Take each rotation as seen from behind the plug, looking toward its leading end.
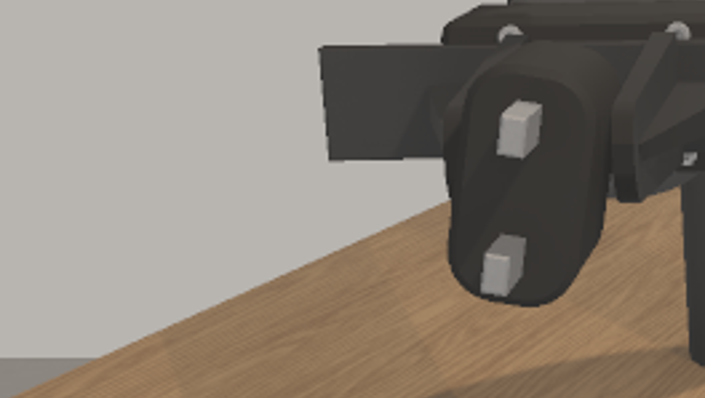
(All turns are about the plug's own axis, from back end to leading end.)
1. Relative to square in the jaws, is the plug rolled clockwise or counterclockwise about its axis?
counterclockwise
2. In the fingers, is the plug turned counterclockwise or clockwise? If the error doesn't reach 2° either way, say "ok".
counterclockwise
